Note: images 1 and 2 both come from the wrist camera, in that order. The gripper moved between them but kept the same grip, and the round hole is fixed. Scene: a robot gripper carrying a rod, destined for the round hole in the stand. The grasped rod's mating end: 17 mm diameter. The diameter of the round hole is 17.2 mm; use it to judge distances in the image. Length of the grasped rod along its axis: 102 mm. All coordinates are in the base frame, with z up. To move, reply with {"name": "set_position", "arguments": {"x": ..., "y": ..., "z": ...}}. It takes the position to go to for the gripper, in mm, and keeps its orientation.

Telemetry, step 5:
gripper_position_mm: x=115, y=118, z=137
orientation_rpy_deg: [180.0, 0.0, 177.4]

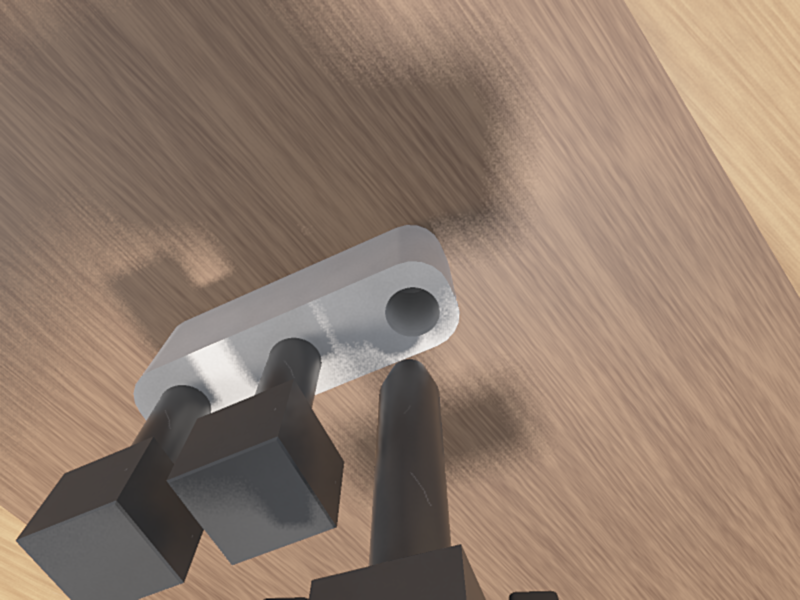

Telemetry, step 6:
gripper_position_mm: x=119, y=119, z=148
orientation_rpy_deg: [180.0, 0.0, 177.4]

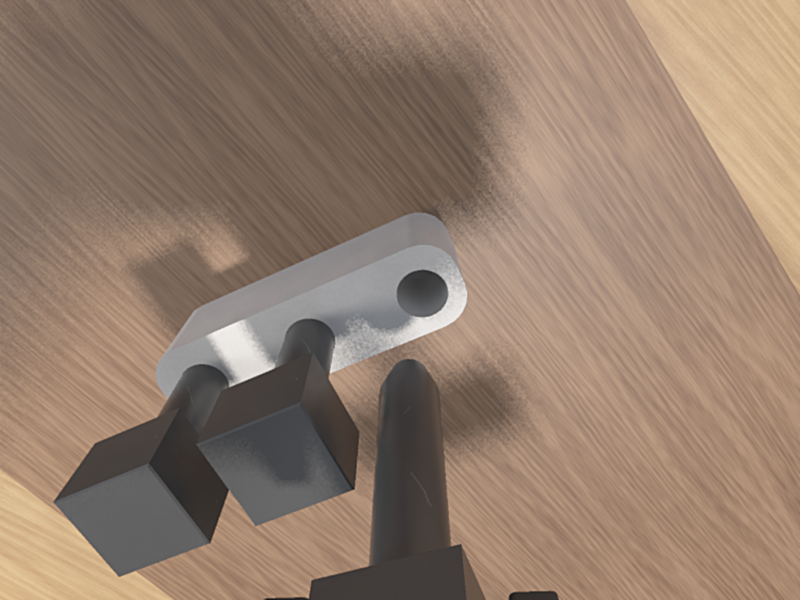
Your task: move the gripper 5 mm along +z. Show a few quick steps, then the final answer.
Now at x=119, y=119, z=148
Move by x=0, y=0, z=5
x: 119 + 0 = 119
y: 119 + 0 = 119
z: 148 + 5 = 153
Answer: {"name": "set_position", "arguments": {"x": 119, "y": 119, "z": 153}}

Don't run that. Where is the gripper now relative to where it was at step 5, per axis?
x=4, y=1, z=11

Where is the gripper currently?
x=119, y=119, z=148
